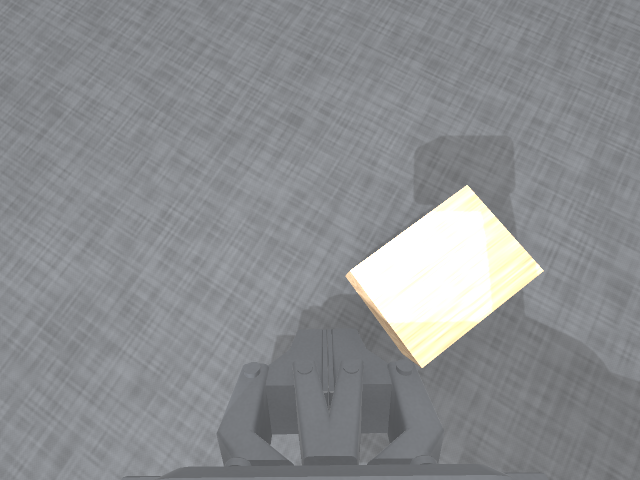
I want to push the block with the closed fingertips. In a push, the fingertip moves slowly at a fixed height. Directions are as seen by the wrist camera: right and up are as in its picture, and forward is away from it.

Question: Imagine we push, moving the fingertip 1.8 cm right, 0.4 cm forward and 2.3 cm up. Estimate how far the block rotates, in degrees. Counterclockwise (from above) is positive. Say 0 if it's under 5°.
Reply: -9

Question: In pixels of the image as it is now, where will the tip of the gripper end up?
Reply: [373, 287]
